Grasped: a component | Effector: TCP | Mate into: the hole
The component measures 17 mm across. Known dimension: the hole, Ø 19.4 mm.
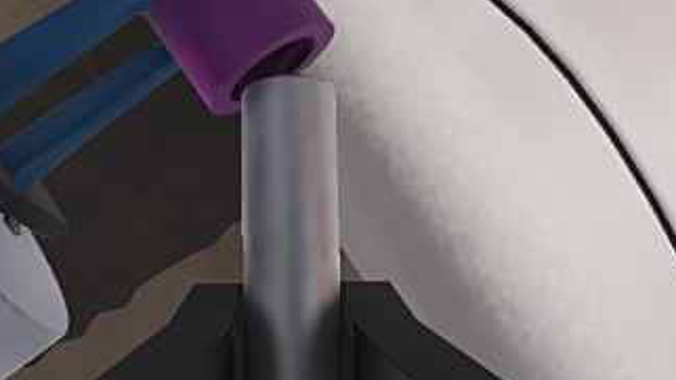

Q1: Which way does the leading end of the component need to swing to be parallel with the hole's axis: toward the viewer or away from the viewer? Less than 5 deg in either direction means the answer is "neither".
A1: toward

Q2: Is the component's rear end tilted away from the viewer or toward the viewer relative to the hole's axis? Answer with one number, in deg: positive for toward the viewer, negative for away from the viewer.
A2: +10.7

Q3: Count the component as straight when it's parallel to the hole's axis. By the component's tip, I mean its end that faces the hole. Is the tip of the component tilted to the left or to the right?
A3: The tip is tilted to the right.

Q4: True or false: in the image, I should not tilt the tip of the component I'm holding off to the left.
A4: False
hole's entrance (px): x=273, y=69
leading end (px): x=288, y=89
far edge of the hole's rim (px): x=281, y=80
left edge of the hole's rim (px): x=231, y=99
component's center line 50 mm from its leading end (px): x=293, y=361
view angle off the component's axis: 68.7 deg
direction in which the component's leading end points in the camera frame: [-0.02, -0.99, 0.13]
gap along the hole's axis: 4.9 mm
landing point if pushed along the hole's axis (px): x=273, y=68
